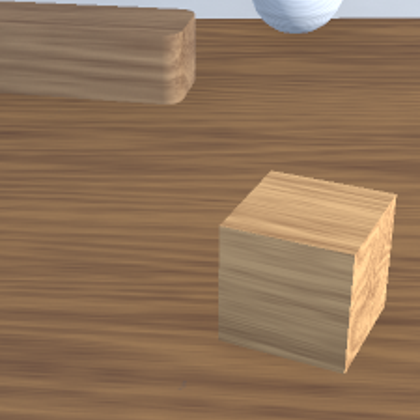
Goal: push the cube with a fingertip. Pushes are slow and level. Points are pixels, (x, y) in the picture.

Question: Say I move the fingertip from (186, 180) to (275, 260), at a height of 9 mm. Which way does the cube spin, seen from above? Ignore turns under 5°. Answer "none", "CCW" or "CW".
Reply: CW
